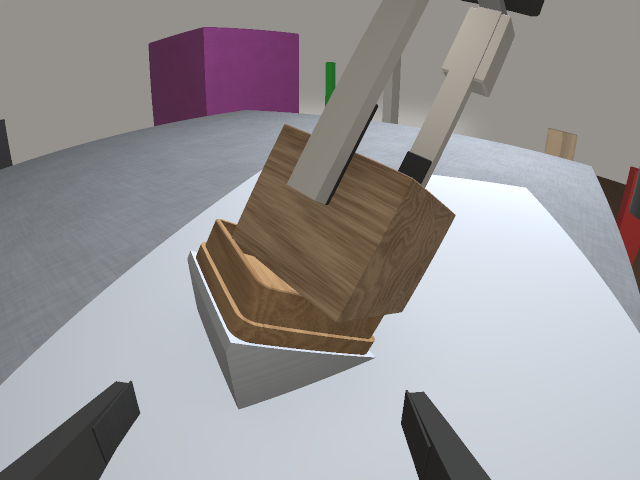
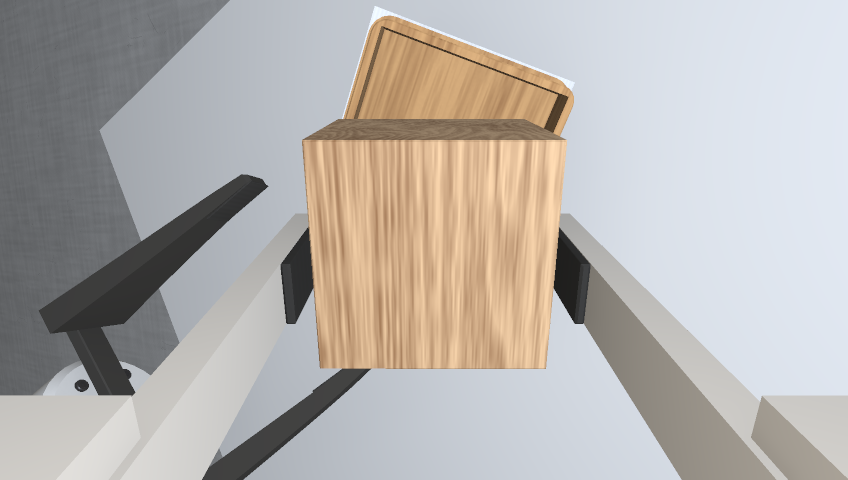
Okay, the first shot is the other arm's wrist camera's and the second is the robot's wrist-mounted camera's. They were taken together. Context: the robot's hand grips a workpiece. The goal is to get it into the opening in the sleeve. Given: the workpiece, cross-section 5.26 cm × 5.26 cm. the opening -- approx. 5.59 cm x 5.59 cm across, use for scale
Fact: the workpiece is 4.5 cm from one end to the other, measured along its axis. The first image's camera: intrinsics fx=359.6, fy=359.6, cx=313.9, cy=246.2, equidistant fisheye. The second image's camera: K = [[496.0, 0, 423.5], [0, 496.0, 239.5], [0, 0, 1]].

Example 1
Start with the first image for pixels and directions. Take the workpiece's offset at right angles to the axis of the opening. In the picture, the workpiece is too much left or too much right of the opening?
Too much right
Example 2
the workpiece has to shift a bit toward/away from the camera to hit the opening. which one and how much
away, 11.0 mm
